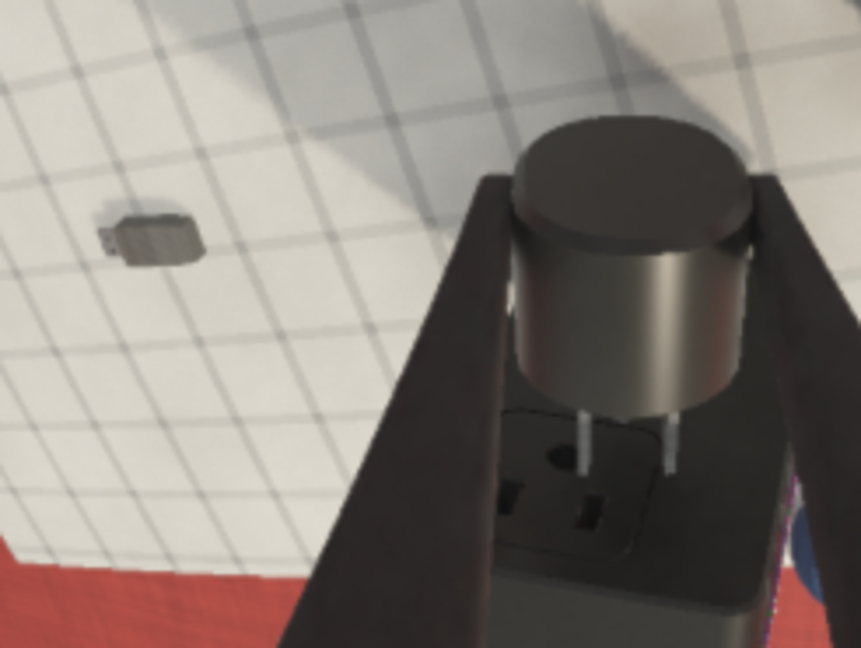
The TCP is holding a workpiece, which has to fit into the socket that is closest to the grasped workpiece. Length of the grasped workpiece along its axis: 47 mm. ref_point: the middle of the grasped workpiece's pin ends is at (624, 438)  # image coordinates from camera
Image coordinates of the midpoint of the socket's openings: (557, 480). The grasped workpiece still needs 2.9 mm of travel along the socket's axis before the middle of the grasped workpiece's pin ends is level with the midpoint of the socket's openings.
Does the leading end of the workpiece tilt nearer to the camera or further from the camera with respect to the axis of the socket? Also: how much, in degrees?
further, 1.1°
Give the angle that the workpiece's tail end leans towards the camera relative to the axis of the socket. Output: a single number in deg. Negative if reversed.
1.1
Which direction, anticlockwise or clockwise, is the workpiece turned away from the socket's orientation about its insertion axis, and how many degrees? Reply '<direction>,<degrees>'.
anticlockwise,14.3
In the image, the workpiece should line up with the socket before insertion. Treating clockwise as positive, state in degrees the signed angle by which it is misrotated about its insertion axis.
-14.3°
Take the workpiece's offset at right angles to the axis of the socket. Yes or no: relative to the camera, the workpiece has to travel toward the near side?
Yes
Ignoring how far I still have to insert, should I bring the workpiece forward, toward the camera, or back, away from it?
I should bring it forward.
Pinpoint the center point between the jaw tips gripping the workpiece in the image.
(628, 189)
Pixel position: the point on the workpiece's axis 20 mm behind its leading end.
(627, 335)
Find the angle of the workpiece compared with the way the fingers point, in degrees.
88.9°
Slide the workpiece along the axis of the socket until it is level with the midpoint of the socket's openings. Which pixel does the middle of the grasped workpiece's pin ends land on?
(624, 453)
